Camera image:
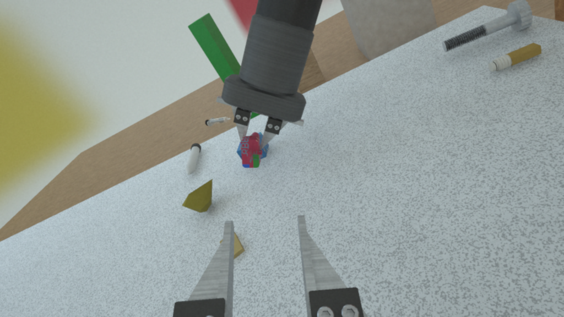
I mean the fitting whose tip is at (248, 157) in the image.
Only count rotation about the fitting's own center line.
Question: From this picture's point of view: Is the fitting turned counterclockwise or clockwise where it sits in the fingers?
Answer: counterclockwise
